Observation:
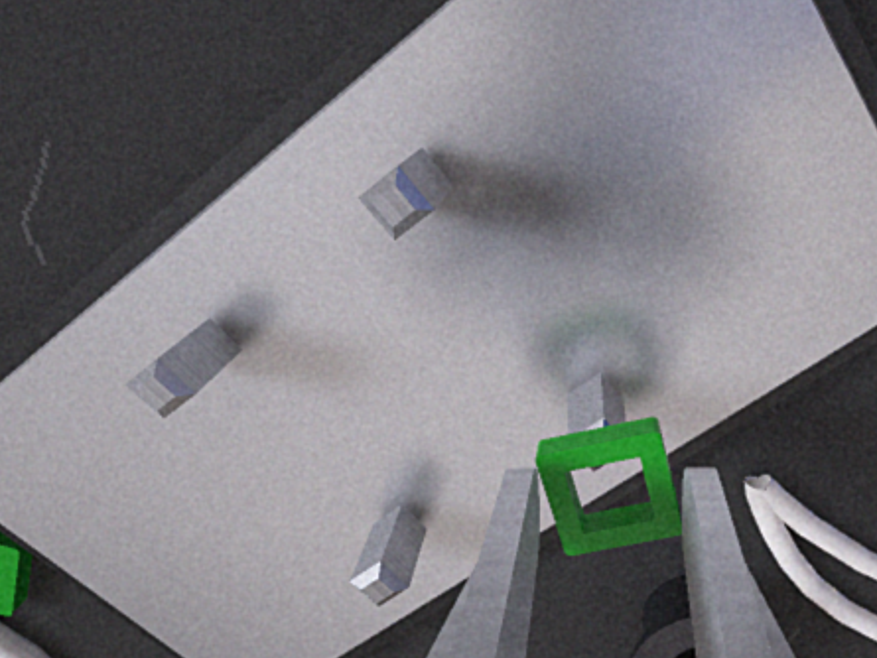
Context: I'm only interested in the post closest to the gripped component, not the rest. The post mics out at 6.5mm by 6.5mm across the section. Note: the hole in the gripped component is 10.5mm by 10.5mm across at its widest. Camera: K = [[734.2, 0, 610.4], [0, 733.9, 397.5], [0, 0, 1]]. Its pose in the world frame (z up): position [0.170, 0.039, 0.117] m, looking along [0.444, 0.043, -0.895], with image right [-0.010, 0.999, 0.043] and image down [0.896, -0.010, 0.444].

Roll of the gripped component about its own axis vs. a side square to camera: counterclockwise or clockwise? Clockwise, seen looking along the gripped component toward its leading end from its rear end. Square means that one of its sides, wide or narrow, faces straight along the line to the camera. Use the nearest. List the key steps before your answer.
Across its leading end, its midline runs from (552, 489) to (669, 466)
Square to the camera, that would run from (550, 478) to (670, 478)
So it's rolled about 13° counterclockwise
=> Counterclockwise
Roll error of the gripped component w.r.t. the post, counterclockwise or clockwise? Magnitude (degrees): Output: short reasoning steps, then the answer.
Across its leading end, its midline runs from (552, 489) to (669, 466)
Matched to the post, that would run from (562, 507) to (660, 448)
So it's rolled about 22° clockwise
=> Clockwise, 22 deg
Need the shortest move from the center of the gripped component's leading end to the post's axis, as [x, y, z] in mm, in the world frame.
[-3.9, -1.7, 0.0]
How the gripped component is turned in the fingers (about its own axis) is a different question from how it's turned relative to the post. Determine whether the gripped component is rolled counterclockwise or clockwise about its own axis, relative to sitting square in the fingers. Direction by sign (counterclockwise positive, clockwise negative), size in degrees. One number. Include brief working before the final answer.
Across its leading end, its midline runs from (552, 489) to (669, 466)
Square in the fingers, that would run from (550, 478) to (670, 478)
So it's rolled about 13° counterclockwise
=> 13
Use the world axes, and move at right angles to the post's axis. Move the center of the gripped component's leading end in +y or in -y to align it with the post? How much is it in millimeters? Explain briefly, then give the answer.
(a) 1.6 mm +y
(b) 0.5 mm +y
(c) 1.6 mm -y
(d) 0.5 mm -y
Move right ≈ -1.4 mm, along [-0.06, 1.00, 0.00]
Move away from the camera ≈ -4.0 mm, along [1.00, 0.06, 0.00]
y: -1.4 × 1.0 + -4.0 × 0.06 = -1.6 mm
=> c
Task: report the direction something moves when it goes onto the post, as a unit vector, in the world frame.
[0.00, 0.00, -1.00]
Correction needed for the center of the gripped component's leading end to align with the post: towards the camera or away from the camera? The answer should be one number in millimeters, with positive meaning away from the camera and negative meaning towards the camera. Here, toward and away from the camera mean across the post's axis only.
-4.0
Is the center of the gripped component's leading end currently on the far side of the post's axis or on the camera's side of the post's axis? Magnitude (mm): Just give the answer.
Far side, 4.0 mm
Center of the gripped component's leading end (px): (610, 478)
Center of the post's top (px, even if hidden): (598, 450)
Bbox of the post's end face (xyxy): [581, 435, 616, 465]
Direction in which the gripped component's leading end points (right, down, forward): [0.00, -0.45, 0.90]
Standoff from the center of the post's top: 1.3 mm
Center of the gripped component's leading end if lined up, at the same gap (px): (599, 455)
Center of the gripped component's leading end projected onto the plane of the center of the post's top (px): (610, 473)
